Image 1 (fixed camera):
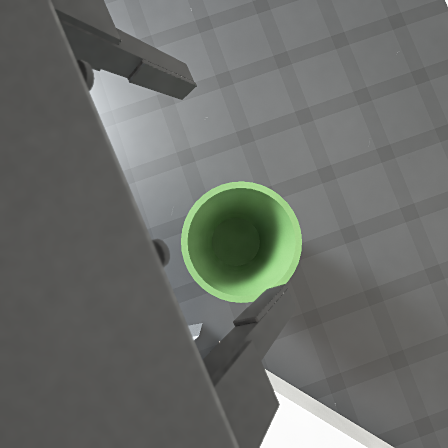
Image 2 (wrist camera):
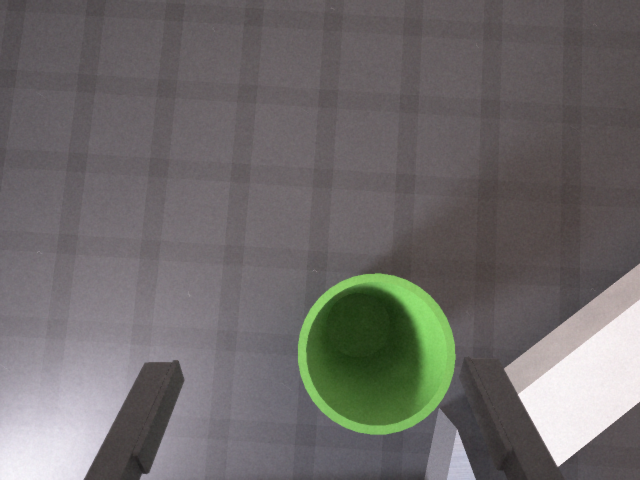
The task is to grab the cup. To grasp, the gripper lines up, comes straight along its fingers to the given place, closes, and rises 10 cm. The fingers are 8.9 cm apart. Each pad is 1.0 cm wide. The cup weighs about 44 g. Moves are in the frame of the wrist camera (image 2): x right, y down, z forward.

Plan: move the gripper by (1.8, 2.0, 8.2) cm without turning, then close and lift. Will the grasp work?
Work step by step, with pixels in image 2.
Open fingertips: (272, 351) and (433, 349)
Their height above the table: 2.5 cm
Way in: clear.
The fingers overlap it by 4.3 cm from their tips.
Width at the pads: 4.9 cm
Once gripped, the pads press on it about 20° from head-on.
Weight: about 44 g
Center of mass: (364, 334)
The pads can hold that.
Answer: Yes

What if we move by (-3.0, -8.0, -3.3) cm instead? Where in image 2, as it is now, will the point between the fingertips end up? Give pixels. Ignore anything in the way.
(186, 65)

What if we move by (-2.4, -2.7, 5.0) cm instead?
(268, 270)

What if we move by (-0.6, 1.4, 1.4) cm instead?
(304, 393)

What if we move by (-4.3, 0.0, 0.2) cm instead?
(190, 365)

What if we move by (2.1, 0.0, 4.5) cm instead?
(369, 331)

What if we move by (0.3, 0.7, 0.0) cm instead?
(331, 389)

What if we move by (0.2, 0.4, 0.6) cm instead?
(328, 372)

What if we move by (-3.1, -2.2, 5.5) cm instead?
(256, 280)
